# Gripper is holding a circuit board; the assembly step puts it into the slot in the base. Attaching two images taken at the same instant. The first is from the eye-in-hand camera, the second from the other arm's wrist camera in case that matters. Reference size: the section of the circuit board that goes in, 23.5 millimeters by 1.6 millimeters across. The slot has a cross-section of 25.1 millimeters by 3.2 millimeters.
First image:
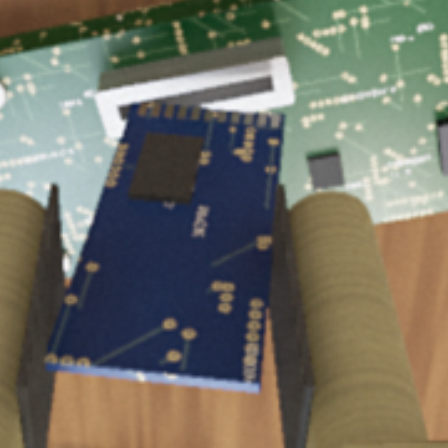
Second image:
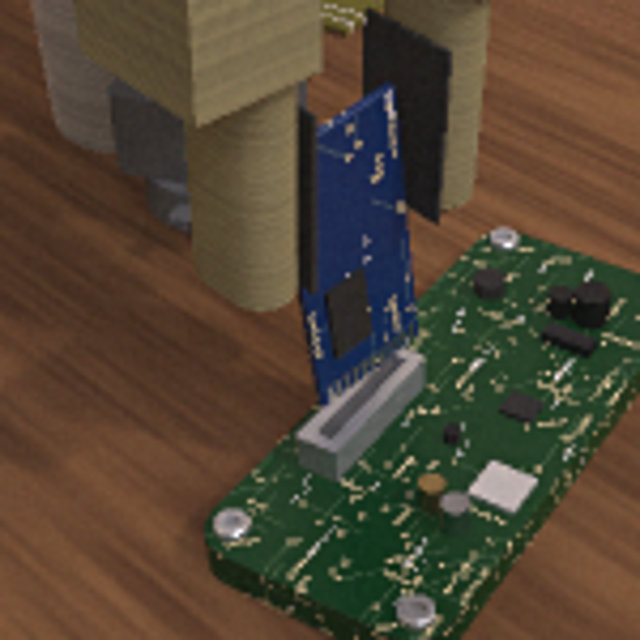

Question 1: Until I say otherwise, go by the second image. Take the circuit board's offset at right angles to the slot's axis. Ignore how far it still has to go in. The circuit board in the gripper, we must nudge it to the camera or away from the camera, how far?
To the camera, 1.6 mm.
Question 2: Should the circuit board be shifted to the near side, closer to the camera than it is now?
Yes
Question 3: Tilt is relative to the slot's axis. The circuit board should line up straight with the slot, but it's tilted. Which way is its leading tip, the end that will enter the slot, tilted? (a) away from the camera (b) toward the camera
a
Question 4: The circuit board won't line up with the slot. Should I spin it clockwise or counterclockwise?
Spin it 14° counterclockwise.
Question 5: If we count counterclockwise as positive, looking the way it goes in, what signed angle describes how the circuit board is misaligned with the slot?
-14°
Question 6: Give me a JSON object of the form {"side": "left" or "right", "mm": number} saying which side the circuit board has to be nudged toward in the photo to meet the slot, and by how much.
{"side": "left", "mm": 1.2}
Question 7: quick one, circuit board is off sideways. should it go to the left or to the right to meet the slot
to the left
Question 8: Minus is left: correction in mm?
-1.2 mm
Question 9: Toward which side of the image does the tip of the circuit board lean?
Right
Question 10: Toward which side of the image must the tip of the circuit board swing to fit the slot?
Left
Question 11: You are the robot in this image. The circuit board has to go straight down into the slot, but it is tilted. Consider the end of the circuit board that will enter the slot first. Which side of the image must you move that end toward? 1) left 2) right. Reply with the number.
1
